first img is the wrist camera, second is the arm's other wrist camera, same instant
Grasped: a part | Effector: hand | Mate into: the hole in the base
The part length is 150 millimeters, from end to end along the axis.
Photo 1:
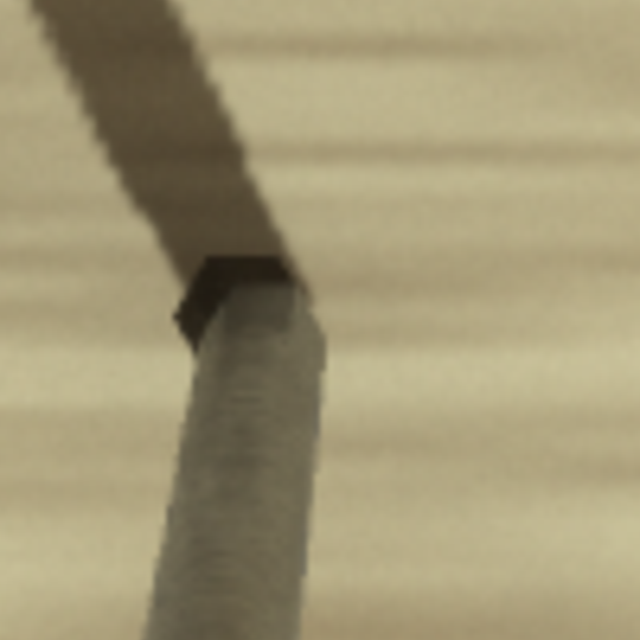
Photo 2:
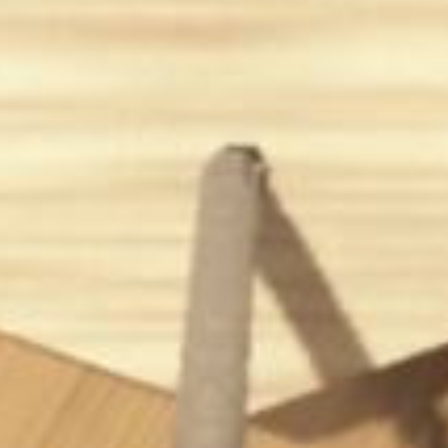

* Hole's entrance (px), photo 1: (242, 316)
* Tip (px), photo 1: (264, 337)
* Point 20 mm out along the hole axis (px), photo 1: (223, 433)
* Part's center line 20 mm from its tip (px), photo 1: (247, 456)
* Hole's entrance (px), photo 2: (241, 171)
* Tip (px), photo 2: (229, 172)
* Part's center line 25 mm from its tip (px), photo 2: (222, 268)
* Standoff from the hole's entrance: 1.6 mm
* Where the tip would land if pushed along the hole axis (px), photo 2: (230, 166)
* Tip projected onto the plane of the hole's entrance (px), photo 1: (265, 329)
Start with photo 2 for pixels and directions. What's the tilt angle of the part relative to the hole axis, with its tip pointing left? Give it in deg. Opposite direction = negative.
0
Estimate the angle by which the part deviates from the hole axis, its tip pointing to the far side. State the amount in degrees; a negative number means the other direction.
0
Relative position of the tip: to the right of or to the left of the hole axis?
Left
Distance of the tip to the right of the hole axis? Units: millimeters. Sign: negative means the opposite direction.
-1.3
